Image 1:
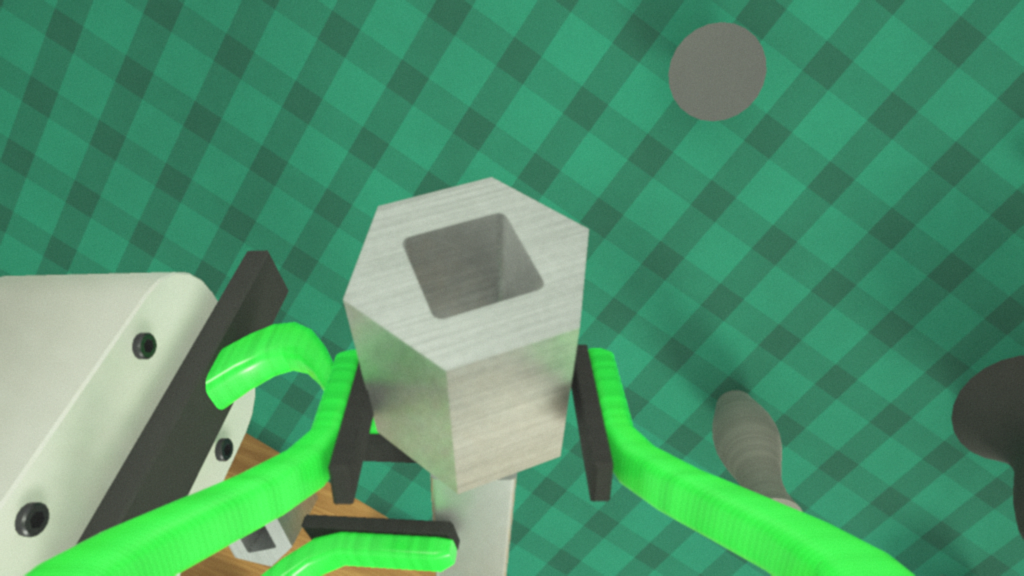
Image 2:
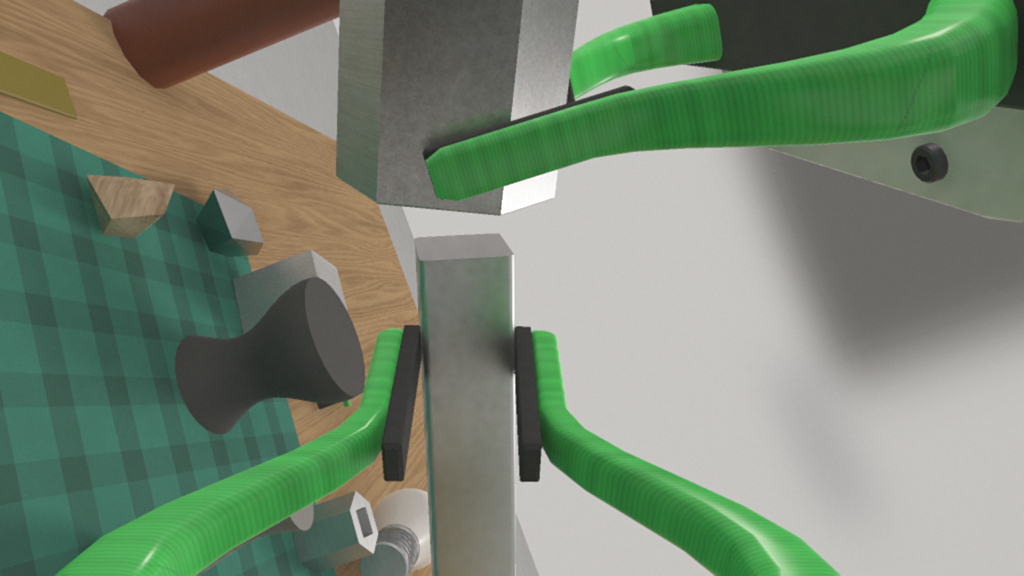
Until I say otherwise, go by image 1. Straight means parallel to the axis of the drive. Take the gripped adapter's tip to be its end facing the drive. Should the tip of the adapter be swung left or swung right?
It should be swung left.
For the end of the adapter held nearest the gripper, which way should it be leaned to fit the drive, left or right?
right
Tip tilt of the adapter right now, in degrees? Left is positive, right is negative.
-2°
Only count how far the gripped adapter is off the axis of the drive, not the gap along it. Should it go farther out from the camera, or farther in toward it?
Farther in toward the camera, 2 mm.
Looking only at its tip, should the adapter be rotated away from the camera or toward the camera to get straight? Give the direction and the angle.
Toward the camera, 6°
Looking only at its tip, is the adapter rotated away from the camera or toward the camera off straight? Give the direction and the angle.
Away from the camera, 6°
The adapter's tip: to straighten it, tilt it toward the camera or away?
Toward, by 6°.
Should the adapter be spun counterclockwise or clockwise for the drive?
Clockwise
